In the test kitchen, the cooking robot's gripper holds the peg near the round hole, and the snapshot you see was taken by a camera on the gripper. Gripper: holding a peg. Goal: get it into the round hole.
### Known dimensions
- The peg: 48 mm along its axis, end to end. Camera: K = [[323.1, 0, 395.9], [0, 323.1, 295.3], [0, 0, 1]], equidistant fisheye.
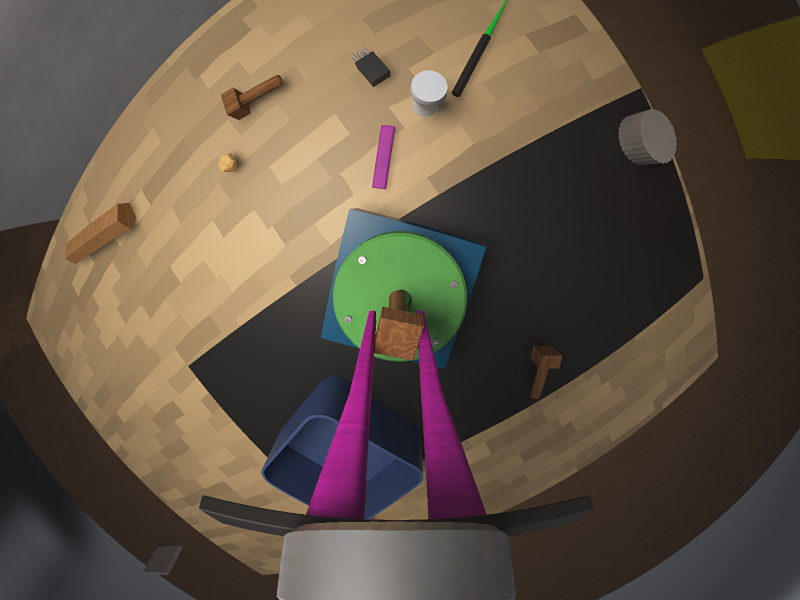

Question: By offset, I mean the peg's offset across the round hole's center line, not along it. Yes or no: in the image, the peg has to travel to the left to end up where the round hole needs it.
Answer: No
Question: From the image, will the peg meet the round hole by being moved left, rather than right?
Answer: No
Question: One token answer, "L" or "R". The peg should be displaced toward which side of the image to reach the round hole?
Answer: R
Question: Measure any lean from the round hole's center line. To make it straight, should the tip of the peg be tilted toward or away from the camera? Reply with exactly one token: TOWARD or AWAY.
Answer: AWAY
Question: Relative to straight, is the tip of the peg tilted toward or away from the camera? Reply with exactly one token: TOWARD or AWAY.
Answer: TOWARD
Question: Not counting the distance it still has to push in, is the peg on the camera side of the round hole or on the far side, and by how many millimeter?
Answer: On the camera side, 2.6 mm.
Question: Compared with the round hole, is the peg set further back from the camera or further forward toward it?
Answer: Further forward
